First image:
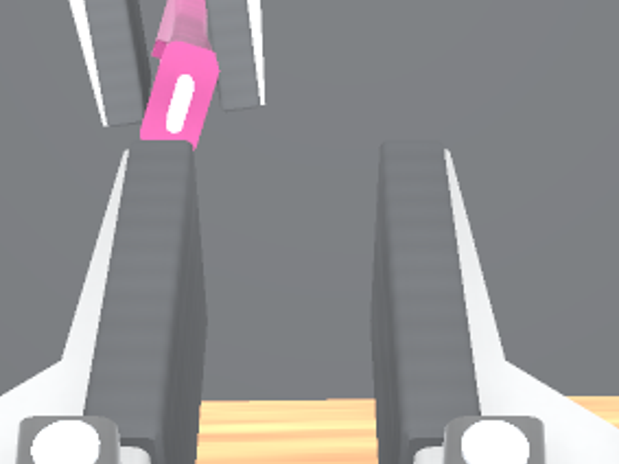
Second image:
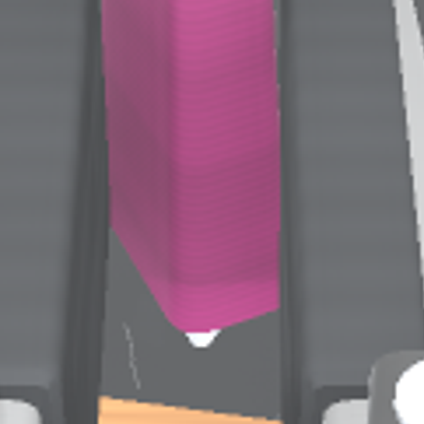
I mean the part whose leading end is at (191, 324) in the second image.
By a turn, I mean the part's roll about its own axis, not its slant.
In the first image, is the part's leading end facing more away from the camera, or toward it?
Toward
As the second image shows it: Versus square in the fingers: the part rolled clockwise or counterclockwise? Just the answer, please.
Counterclockwise
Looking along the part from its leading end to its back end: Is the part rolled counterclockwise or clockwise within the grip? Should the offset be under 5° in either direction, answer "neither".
Clockwise
